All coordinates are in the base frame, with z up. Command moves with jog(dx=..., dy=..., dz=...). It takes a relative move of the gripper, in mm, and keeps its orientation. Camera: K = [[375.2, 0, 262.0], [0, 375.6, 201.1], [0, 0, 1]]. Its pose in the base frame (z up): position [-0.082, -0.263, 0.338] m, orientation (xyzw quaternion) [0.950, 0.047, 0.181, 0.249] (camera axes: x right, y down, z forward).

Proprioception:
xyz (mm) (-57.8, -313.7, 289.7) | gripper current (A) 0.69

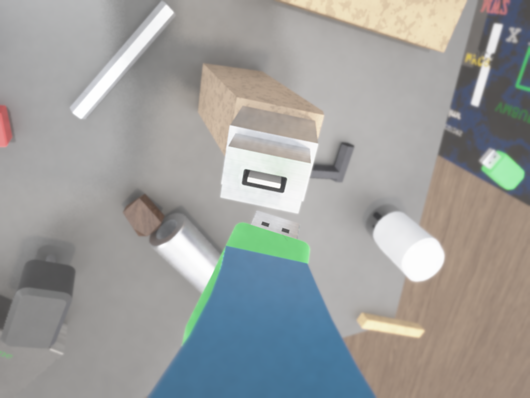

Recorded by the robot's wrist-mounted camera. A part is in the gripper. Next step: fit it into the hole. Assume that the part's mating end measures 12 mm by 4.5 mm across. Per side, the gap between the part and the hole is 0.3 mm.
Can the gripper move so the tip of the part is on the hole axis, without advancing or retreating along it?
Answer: jog(dx=-5.0, dy=6.0, dz=-2.3)
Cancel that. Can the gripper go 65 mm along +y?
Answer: jog(dx=0.0, dy=65.0, dz=0.0)
